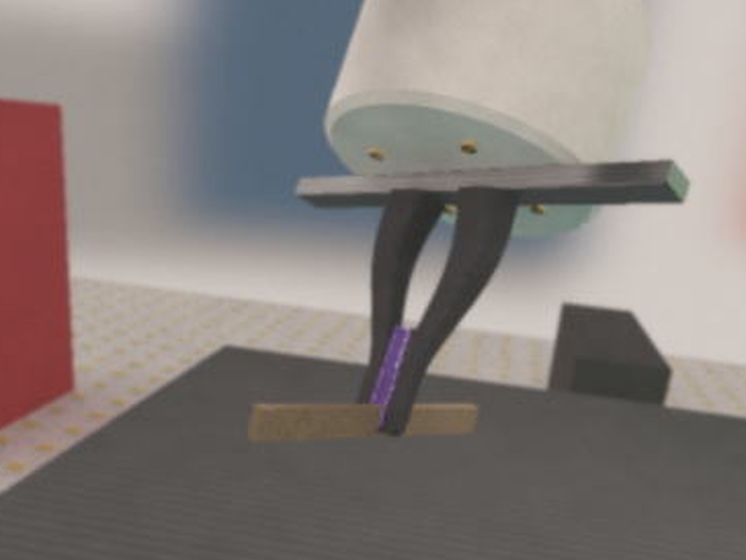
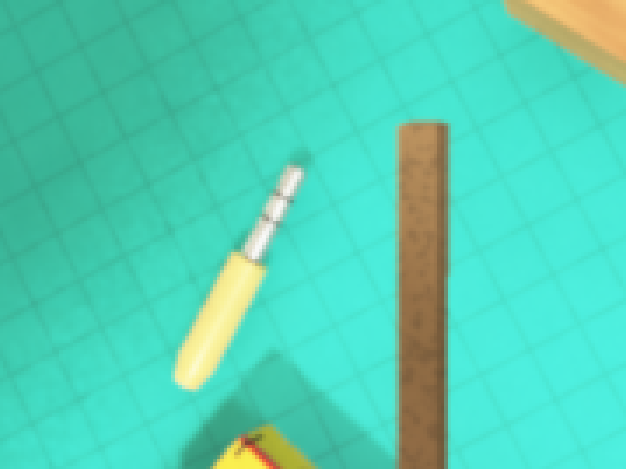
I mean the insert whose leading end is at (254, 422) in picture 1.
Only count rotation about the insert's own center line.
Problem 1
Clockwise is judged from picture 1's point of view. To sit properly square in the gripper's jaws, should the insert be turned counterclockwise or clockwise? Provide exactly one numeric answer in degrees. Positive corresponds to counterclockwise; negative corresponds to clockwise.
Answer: 8
